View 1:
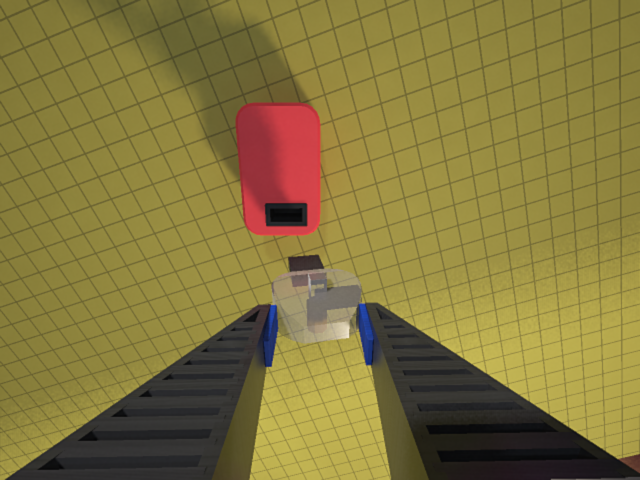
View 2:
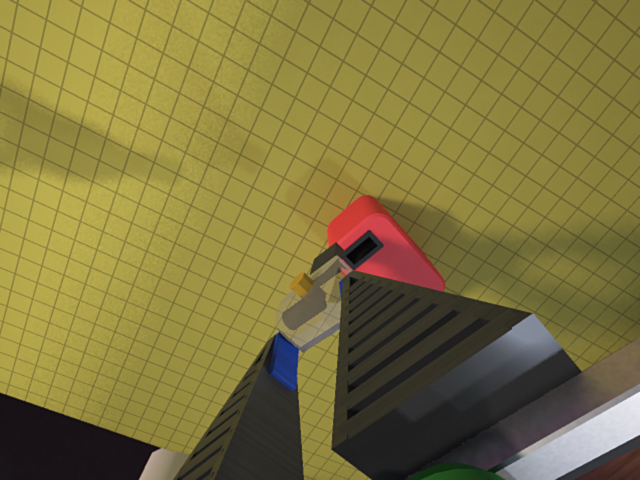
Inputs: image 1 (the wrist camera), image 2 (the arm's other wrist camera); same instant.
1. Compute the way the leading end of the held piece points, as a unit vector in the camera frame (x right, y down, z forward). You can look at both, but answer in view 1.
[-0.18, -0.36, 0.91]
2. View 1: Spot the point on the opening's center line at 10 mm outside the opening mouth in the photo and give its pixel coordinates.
[284, 220]
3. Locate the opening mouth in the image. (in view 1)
[286, 215]
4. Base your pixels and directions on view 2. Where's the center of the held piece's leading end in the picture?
[328, 253]
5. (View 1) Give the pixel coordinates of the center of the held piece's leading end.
[303, 260]
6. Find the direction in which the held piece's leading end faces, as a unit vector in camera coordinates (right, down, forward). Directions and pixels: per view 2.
[0.12, -0.45, 0.88]
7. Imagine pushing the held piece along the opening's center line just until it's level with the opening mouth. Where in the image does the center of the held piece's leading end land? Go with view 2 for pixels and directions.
[327, 239]
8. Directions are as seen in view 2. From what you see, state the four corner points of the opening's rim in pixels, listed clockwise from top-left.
[345, 256], [369, 236], [378, 245], [354, 265]
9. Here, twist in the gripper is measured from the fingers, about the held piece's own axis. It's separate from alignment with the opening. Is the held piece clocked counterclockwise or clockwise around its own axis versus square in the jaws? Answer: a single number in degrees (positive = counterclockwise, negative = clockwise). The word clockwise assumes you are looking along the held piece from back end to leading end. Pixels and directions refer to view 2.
-0.1
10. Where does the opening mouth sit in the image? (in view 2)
[361, 250]
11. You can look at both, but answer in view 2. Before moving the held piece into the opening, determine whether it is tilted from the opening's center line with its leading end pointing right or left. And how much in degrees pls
Right, 9.0°
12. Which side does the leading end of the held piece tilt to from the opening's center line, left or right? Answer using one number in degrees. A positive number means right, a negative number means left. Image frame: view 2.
9.0
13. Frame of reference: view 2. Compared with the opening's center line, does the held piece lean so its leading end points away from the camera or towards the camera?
Towards
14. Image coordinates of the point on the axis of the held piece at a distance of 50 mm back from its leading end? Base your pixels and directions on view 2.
[316, 312]
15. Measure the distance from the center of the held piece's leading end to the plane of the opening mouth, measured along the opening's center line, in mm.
21.3 mm
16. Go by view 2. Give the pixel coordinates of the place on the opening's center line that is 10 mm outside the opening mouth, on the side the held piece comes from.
[363, 257]
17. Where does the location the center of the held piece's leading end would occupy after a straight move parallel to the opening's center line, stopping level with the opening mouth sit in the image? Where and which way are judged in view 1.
[304, 246]
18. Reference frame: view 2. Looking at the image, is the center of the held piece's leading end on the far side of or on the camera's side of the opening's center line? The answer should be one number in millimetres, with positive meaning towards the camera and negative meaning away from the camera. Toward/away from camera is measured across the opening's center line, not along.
11.9
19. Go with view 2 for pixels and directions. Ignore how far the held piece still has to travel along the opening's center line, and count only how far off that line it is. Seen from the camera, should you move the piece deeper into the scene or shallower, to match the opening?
Deeper
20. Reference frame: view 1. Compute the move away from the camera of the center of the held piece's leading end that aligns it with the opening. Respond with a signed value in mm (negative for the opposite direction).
-17.4
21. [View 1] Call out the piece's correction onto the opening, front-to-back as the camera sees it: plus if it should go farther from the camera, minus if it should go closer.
-17.4 mm
